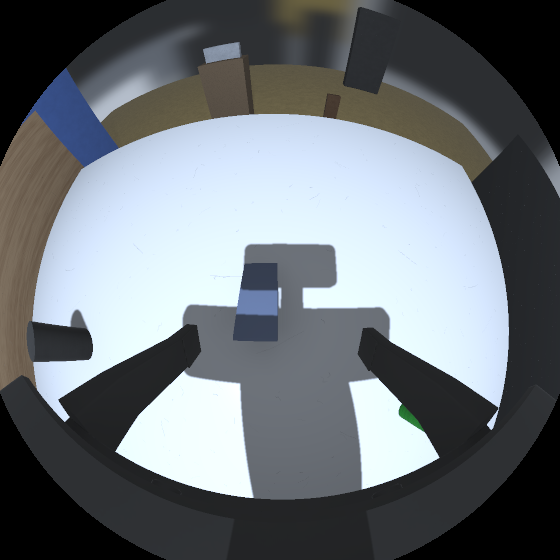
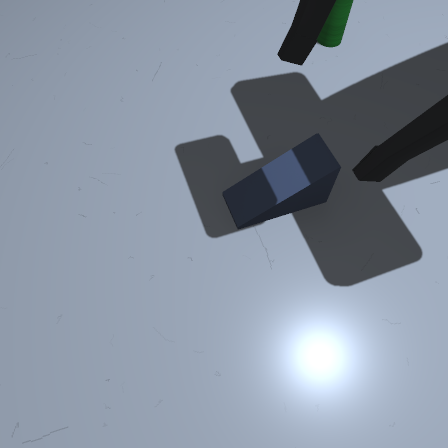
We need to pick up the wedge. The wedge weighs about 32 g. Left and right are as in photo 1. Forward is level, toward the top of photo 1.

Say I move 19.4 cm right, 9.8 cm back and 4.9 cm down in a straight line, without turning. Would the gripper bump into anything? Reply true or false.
true
